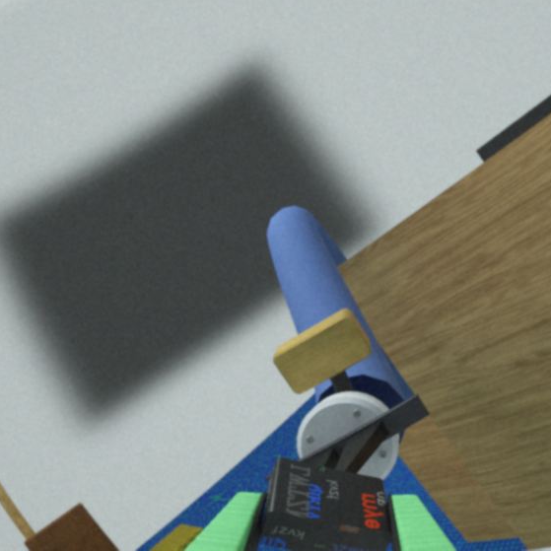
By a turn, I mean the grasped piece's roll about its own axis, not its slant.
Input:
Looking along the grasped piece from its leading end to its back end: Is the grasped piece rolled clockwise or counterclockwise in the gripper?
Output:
counterclockwise

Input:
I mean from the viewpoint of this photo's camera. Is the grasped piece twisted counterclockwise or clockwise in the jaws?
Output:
clockwise

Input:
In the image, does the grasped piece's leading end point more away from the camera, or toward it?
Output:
away
